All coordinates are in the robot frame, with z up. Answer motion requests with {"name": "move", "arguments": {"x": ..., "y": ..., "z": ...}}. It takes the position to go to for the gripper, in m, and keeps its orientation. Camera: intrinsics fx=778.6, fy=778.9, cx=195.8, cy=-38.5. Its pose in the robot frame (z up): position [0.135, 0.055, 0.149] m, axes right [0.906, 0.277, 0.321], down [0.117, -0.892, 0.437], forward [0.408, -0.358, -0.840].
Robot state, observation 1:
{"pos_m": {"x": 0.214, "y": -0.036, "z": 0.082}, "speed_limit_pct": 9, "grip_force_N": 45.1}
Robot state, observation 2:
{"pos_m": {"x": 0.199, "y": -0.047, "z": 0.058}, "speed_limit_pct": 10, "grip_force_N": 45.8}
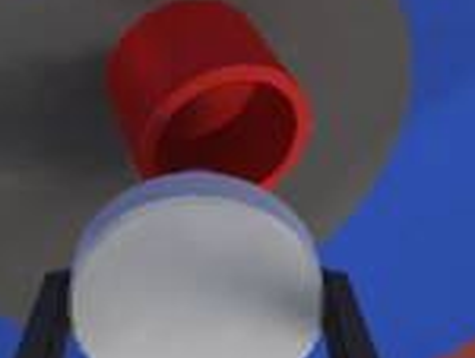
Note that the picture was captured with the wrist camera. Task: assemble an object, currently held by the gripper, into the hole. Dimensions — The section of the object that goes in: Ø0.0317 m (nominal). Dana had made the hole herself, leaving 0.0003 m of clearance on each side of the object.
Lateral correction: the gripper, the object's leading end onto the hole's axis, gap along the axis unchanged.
{"name": "move", "arguments": {"x": 0.207, "y": -0.035, "z": 0.058}}
